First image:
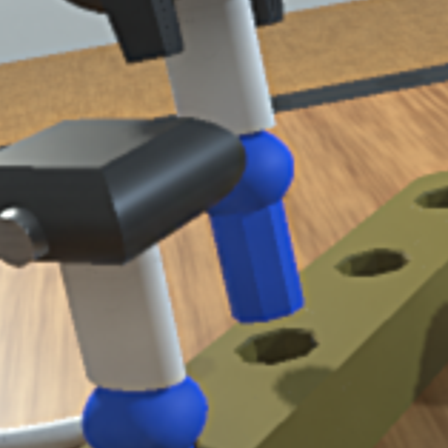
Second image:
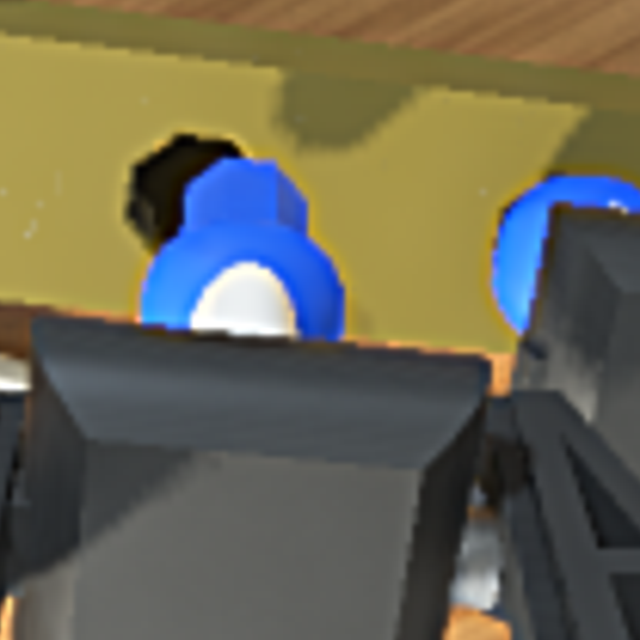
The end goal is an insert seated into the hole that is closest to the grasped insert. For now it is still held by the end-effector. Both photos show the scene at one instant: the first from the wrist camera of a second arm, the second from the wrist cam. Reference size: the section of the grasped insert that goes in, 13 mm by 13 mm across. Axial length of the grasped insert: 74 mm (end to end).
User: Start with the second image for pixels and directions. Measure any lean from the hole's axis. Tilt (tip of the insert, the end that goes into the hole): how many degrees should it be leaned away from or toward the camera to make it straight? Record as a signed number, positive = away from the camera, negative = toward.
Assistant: 4°

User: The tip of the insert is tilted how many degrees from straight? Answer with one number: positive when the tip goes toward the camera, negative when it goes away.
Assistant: +4°

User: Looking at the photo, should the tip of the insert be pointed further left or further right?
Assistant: It should be pointed further left.

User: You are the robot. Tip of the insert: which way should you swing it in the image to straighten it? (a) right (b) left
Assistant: b

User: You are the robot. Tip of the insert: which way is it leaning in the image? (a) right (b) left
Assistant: a

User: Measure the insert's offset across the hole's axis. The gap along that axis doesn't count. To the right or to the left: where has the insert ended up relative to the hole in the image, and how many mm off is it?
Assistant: To the right, 5 mm

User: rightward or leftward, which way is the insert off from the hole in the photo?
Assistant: rightward

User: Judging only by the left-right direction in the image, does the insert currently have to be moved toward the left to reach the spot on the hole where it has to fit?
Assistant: Yes
